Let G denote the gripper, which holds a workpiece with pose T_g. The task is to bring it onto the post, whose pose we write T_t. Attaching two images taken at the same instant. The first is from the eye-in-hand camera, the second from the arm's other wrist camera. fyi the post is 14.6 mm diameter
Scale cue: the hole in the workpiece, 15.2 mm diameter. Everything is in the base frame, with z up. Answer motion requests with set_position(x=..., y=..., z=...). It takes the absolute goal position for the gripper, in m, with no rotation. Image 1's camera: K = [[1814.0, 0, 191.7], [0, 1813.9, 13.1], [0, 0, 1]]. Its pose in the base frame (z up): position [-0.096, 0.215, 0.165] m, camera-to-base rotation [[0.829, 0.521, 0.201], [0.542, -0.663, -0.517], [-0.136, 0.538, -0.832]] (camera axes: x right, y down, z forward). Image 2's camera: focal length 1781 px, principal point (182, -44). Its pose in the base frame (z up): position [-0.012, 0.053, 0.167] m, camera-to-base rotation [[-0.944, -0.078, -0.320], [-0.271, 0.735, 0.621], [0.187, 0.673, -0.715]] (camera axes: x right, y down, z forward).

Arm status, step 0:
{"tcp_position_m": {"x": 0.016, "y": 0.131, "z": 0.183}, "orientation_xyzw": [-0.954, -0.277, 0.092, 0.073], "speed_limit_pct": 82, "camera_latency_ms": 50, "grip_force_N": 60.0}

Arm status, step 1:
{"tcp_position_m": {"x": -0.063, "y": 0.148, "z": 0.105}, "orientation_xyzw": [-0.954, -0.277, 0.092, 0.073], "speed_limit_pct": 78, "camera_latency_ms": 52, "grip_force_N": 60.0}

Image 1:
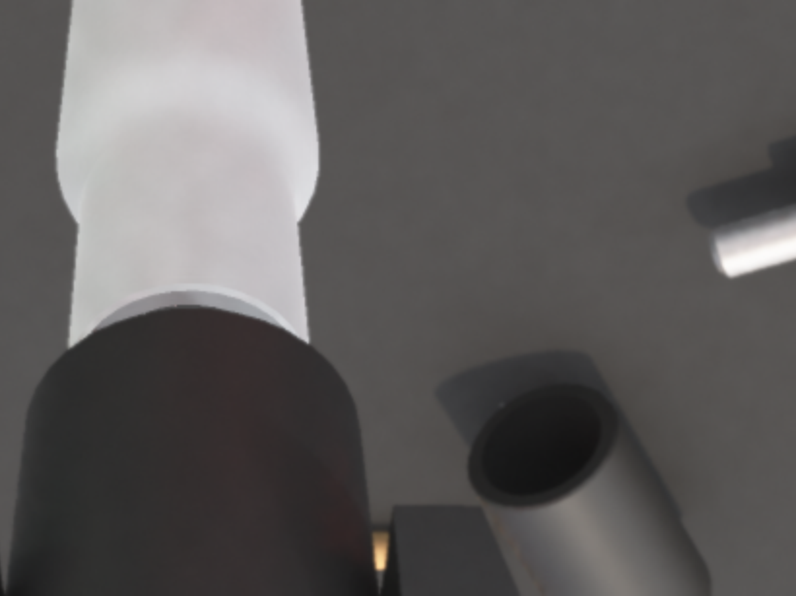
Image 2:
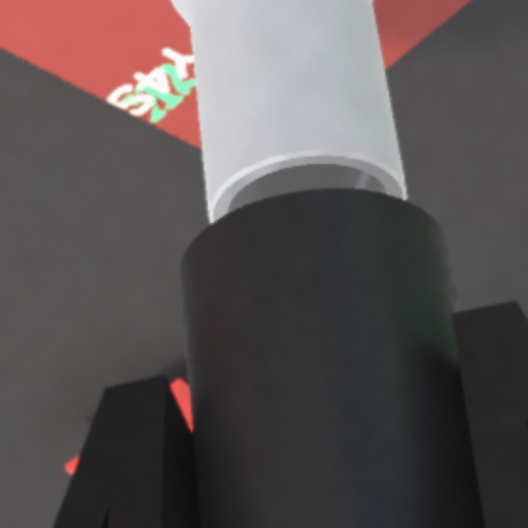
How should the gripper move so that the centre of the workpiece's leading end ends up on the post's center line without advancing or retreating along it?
set_position(x=-0.063, y=0.148, z=0.105)

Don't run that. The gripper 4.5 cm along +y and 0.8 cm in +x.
set_position(x=-0.055, y=0.193, z=0.105)

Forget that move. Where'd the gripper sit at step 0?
{"x": 0.016, "y": 0.131, "z": 0.183}
